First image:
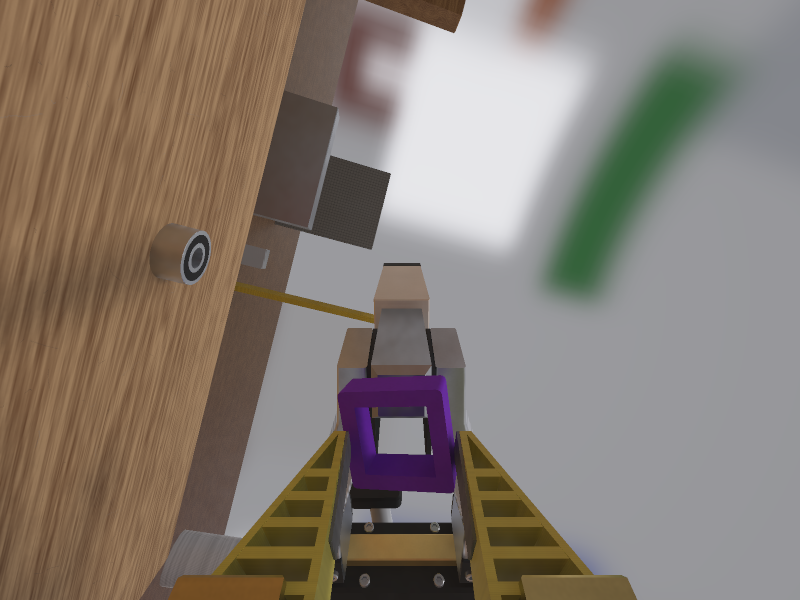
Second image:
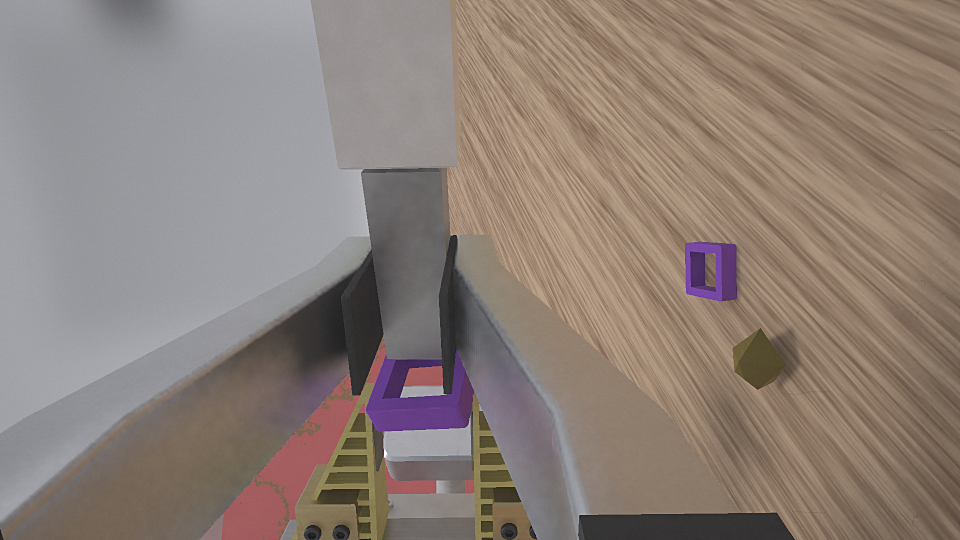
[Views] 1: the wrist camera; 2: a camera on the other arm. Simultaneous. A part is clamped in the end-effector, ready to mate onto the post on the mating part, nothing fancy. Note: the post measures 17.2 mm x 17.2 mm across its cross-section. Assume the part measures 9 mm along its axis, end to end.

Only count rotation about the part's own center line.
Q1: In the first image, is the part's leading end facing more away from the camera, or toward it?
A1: Away
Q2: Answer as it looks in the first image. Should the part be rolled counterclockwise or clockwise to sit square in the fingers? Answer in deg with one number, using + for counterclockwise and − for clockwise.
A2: -8
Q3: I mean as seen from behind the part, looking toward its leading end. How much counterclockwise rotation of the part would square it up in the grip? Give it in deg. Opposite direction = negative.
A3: -8
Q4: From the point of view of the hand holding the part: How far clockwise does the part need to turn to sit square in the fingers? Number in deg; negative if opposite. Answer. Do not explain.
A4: +8
